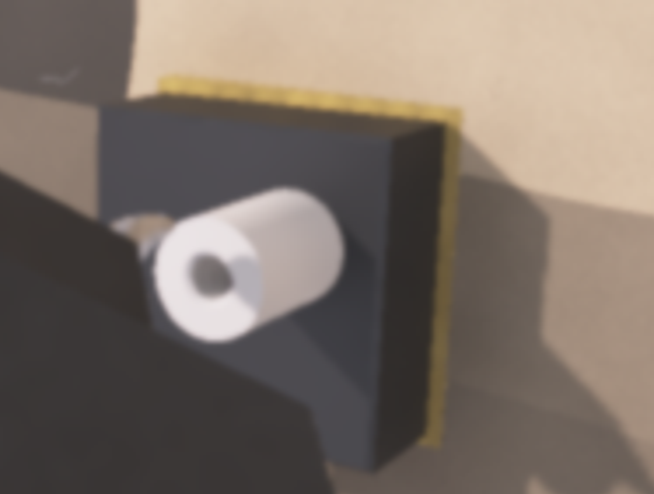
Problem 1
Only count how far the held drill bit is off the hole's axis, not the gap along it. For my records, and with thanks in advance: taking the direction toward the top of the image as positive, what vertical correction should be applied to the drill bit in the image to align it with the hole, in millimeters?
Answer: -7 mm

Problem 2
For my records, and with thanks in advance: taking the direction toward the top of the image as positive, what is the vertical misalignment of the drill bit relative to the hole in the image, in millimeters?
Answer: +7 mm

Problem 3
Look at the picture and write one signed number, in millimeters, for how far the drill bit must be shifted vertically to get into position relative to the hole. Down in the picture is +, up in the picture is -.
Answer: +7 mm
